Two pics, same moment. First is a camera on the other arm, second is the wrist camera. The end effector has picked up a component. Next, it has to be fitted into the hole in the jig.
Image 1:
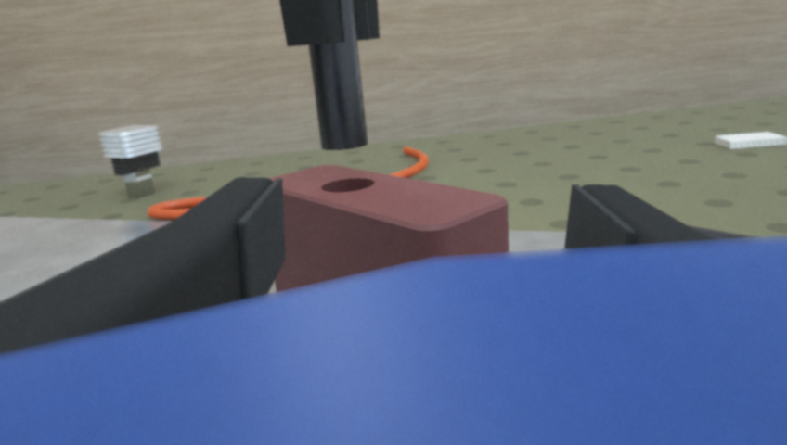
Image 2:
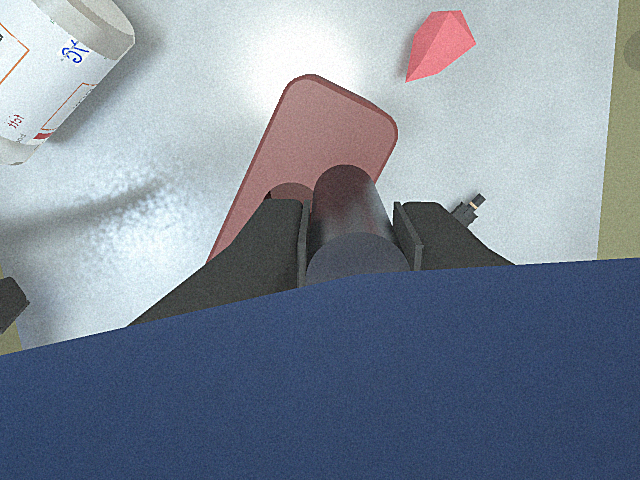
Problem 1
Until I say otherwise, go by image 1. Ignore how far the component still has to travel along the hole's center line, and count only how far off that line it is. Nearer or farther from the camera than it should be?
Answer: farther

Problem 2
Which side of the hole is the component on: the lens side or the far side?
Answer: the far side

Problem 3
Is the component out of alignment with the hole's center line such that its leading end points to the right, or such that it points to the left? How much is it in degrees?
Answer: 0 degrees

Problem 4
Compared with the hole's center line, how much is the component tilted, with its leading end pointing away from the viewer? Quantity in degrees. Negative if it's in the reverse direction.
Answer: 0
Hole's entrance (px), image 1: (347, 184)
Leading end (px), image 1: (344, 145)
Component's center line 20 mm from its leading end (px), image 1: (337, 85)
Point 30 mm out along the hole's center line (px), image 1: (336, 88)
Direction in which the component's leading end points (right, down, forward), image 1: [0.09, 0.95, 0.31]
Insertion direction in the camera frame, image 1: [0.09, 0.95, 0.31]
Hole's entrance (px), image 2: (291, 213)
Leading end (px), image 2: (344, 195)
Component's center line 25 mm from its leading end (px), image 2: (348, 222)
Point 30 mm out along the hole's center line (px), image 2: (283, 247)
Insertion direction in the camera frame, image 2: [0.01, -0.30, 0.95]
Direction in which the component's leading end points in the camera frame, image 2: [0.01, -0.30, 0.95]
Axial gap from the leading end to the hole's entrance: 9.9 mm
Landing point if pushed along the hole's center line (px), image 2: (343, 187)
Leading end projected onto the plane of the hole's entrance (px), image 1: (347, 173)
